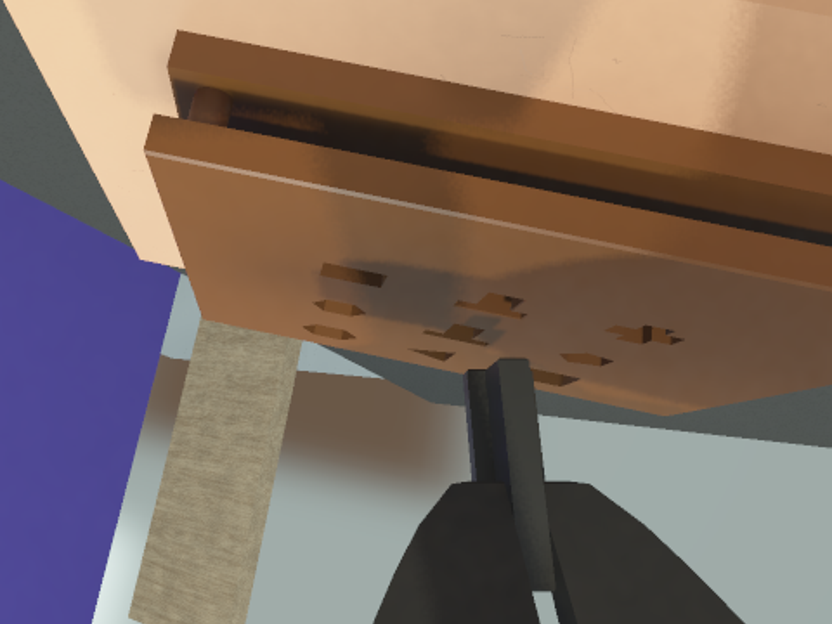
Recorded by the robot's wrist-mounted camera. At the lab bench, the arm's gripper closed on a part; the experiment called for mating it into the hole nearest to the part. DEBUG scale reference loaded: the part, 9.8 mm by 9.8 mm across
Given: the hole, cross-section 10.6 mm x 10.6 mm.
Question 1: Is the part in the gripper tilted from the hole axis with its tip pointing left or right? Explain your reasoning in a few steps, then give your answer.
Tip at (503, 365)
20 mm back along its center line: (518, 508)
If it were straight, that would be at (485, 505)
The difference has a component of 32.9 px right
At about 7.64 px/mm, that's 32.9 / 7.64 = 4.3 mm
Its rear end leans asin(4.3 / 20) = 12° that way, so its tip points left
Answer: left
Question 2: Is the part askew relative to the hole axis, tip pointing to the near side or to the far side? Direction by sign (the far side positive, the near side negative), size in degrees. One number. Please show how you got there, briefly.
If it were straight, the part would be seen about 78° from end-on
It's seen about 78° from end-on
Its rear end leans 78 - 78 = 0°
Answer: 0
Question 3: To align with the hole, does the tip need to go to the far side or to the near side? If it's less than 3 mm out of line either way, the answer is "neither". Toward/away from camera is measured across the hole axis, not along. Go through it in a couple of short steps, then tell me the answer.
Tip at (503, 365), hole at (497, 305)
Gap along the axis ≈ 9.4 mm
Pushed straight in, it lands at (511, 304)
Its miss has a component of 2.7 px to the near side
Scale that way ≈ 1.85 px/mm
Offset = 2.7 / 1.85 = 1.5 mm
Answer: neither
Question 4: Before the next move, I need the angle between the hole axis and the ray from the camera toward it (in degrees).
74
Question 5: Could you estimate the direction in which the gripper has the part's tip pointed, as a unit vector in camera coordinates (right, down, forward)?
[0.00, -0.94, 0.35]
